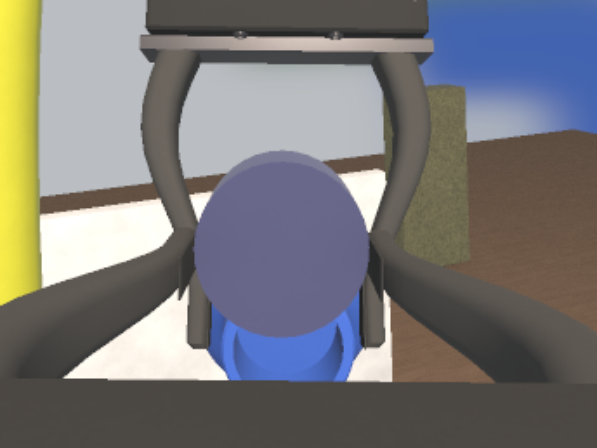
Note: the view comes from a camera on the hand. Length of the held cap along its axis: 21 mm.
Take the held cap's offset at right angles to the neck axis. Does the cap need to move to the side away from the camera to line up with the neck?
Yes
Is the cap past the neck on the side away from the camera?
No
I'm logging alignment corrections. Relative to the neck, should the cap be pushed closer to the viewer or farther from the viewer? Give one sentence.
It should be pushed farther from the viewer.
